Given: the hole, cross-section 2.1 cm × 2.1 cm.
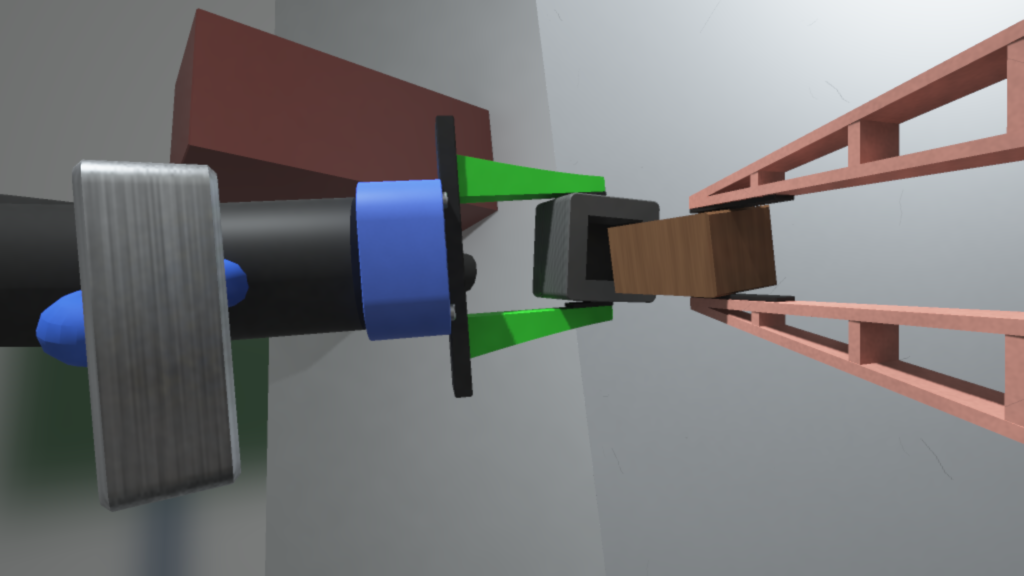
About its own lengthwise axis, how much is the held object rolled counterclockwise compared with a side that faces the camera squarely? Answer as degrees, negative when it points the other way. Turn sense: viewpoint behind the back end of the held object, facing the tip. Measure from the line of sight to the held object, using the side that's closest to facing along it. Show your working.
Across its tip, its midline runs from (634, 226) to (641, 286)
Square to the camera, that would run from (636, 226) to (639, 286)
So it's rolled about 4° counterclockwise
Answer: +4
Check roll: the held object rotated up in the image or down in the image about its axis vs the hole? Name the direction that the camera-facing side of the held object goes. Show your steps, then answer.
Across its tip, its midline runs from (634, 226) to (641, 286)
Matched to the hole, that would run from (638, 226) to (636, 286)
So it's rolled about 11° down in the image
Answer: Down
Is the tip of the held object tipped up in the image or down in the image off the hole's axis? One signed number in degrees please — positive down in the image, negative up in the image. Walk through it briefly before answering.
Tip at (637, 256)
30 mm back along its center line: (704, 252)
If it were straight, that would be at (703, 252)
The difference has a component of 0.3 px up in the image
At about 3.82 px/mm, that's 0.3 / 3.82 = 0.1 mm
Its back end leans asin(0.1 / 30) = 0° that way
Answer: 0
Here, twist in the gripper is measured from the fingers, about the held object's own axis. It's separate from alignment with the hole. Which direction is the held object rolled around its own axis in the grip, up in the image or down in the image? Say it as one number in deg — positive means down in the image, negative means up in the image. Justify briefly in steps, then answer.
Across its tip, its midline runs from (634, 226) to (641, 286)
Square in the fingers, that would run from (637, 226) to (638, 286)
So it's rolled about 7° down in the image
Answer: +7
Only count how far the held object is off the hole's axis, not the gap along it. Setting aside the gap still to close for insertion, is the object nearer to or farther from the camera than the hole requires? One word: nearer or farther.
farther
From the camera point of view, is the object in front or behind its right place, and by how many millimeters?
Behind, 1.3 mm
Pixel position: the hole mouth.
(614, 249)
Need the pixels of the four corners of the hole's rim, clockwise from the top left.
(588, 215), (642, 220), (640, 282), (585, 279)
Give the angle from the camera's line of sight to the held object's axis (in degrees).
35°
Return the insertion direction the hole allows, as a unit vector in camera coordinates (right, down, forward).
[-0.36, -0.02, 0.93]
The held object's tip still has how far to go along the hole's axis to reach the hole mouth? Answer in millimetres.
11.1 mm
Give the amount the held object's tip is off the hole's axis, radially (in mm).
3.1 mm
